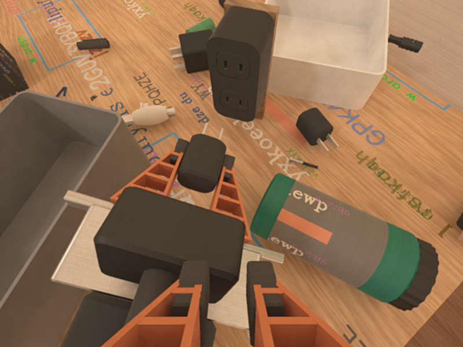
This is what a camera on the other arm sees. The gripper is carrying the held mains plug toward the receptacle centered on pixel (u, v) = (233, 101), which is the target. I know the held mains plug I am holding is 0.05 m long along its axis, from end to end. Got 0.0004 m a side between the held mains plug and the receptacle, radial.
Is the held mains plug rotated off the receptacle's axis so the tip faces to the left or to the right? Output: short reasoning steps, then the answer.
Tip at x=214, y=127
50 mm back along its center line: x=195, y=183
If it were straight, that would be at x=188, y=182
The difference has a component of 7.2 px to the right
At about 1.48 px/mm, that's 7.2 / 1.48 = 4.9 mm
Its back end leans asin(4.9 / 50) = 6° that way, so its tip points to the left
Answer: left

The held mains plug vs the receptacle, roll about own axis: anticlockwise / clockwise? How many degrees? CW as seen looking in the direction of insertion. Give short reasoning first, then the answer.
Across its tip, its midline runs from x=205, y=124 to x=223, y=130
Matched to the receptacle, that would run from x=205, y=126 to x=223, y=129
So it's rolled about 16° clockwise
Answer: clockwise, 16°

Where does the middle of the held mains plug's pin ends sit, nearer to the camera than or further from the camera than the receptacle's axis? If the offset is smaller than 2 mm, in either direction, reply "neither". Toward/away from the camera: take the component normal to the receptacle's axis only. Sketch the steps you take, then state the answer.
Tip at x=214, y=127, receptacle at x=233, y=101
Gap along the axis ≈ 48.0 mm
Pushed straight in, it lands at x=234, y=85
Its miss has a component of 15.0 px nearer to the camera
Scale that way ≈ 0.78 px/mm
Offset = 15.0 / 0.78 = 19.2 mm
Answer: nearer

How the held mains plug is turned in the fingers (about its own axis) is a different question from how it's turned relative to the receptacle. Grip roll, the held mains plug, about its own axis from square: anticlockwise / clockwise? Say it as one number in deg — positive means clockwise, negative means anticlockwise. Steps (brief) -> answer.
Across its tip, its midline runs from x=205, y=124 to x=223, y=130
Square in the fingers, that would run from x=205, y=124 to x=223, y=130
So it's rolled about 0°
Answer: 0

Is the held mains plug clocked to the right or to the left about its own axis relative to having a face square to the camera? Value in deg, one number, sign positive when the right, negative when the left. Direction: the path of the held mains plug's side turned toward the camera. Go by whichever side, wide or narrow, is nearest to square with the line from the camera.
0

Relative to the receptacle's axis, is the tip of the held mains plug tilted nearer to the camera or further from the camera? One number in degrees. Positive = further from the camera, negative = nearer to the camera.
6

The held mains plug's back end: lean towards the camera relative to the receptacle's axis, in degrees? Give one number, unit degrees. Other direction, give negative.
6

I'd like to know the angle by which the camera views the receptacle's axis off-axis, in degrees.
50°

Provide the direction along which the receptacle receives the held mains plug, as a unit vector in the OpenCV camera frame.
[0.33, -0.84, 0.43]

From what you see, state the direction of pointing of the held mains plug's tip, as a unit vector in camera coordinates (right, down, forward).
[0.22, -0.84, 0.50]

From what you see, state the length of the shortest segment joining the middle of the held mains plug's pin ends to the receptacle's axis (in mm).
20.0 mm
